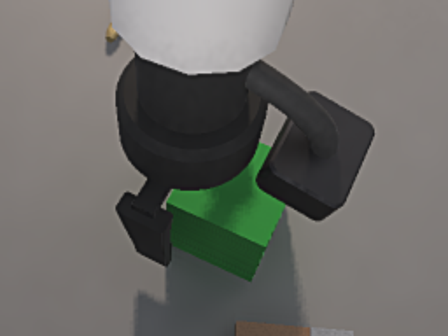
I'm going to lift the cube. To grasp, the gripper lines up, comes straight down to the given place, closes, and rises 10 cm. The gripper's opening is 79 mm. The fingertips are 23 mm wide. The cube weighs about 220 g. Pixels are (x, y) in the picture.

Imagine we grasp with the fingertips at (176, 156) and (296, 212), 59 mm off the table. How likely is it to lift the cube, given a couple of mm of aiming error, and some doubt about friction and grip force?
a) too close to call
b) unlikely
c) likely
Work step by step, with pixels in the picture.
Way in: clear.
The fingers overlap it by 4 mm from their tips.
Width at the pads: 62 mm
Once gripped, the pads press on it head-on.
Weight: about 220 g
Center of mass: (231, 204), 0 mm horizontally from the middle of where it's gripped
The pads can hold that.
Answer: c
